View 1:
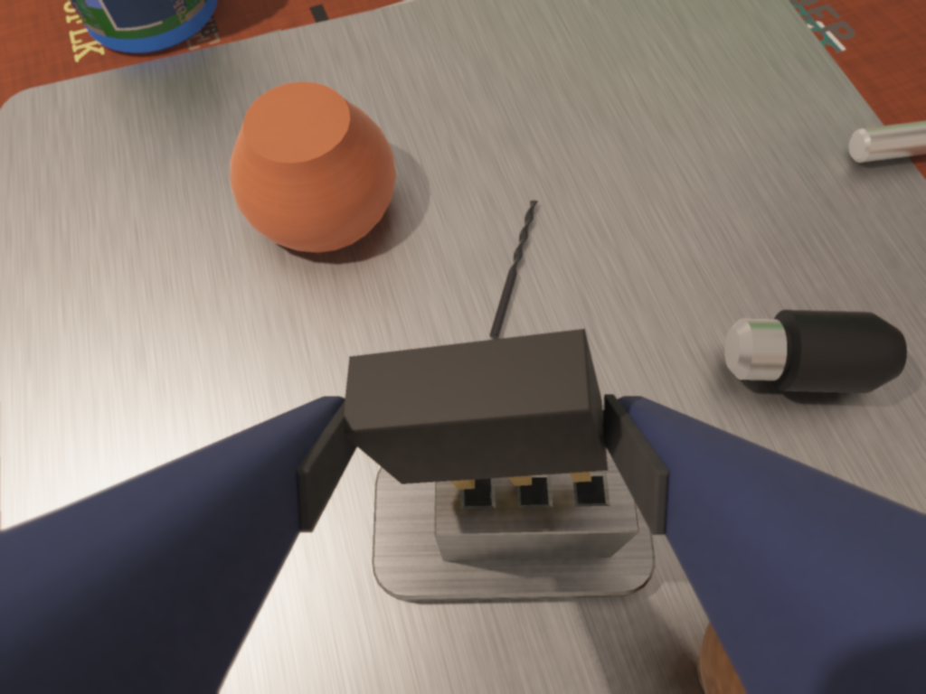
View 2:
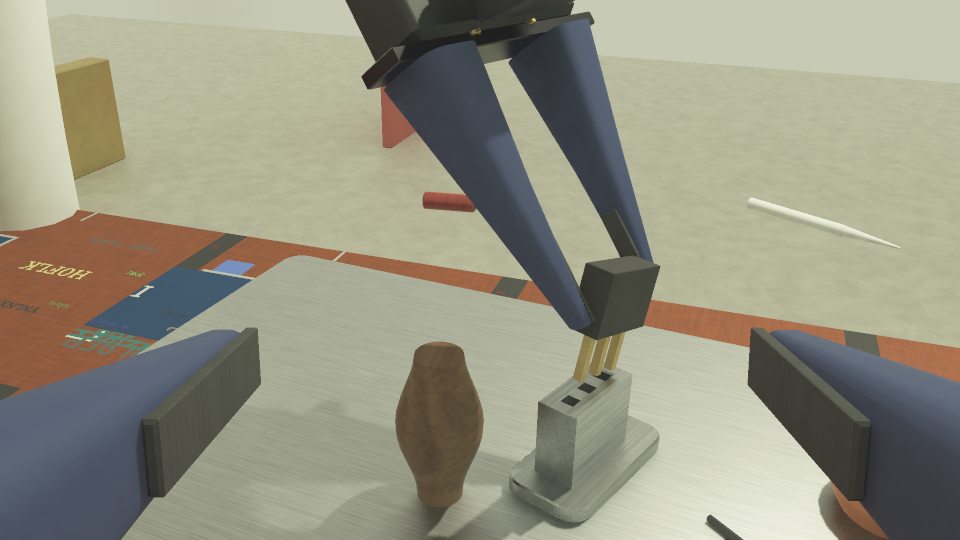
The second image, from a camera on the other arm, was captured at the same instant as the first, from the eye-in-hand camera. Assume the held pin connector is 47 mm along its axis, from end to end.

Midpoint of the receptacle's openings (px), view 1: (534, 490)
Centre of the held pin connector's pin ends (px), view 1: (522, 476)
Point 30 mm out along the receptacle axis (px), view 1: (546, 448)
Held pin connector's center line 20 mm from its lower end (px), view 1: (501, 443)
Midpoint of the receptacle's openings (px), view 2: (586, 386)
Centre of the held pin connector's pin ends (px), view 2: (594, 373)
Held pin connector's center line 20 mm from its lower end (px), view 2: (606, 328)
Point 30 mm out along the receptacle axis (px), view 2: (592, 322)
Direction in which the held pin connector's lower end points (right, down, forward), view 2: [-0.21, 0.94, 0.28]
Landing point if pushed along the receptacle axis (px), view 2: (593, 385)
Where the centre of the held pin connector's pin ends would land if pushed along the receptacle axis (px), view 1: (521, 483)
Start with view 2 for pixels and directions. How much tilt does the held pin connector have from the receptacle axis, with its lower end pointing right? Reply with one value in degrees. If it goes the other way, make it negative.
-10
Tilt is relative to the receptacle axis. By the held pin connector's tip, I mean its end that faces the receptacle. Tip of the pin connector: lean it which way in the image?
Right
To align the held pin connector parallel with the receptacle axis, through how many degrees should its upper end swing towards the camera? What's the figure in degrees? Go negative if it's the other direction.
11
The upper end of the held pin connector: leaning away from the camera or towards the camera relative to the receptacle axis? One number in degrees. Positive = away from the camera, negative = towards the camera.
11
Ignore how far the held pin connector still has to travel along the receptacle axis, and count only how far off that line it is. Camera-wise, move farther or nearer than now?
Nearer
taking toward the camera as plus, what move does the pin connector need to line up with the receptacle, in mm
+2 mm
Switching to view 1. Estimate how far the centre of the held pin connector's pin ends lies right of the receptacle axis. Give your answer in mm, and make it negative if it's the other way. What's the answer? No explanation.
-3
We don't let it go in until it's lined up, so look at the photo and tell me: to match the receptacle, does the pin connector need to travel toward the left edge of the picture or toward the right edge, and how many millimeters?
Toward the right edge, 3 mm
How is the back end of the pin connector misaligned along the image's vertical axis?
Tilted up
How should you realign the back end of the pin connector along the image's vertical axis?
Tilt it down
